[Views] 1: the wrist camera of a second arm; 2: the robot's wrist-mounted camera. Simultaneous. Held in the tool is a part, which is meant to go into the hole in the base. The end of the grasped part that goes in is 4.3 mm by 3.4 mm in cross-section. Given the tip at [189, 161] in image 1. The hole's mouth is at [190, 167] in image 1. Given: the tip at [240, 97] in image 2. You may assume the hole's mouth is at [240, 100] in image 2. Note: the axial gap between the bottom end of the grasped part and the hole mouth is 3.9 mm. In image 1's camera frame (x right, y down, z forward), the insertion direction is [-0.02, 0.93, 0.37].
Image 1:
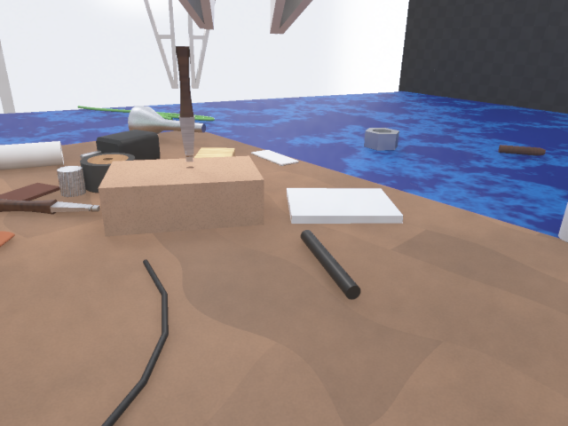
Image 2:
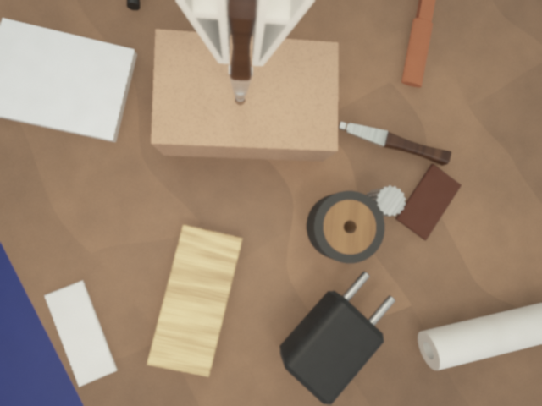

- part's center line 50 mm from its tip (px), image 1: [184, 76]
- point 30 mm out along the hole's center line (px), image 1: [187, 118]
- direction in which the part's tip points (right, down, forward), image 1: [-0.02, 0.93, 0.37]
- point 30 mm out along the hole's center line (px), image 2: [240, 72]
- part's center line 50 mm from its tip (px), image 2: [241, 38]
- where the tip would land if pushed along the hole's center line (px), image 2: [240, 100]
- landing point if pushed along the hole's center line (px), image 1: [190, 167]
